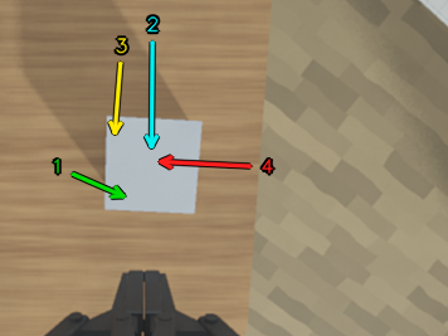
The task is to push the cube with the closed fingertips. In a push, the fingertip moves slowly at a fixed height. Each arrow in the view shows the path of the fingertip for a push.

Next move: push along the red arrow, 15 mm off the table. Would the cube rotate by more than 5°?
No.
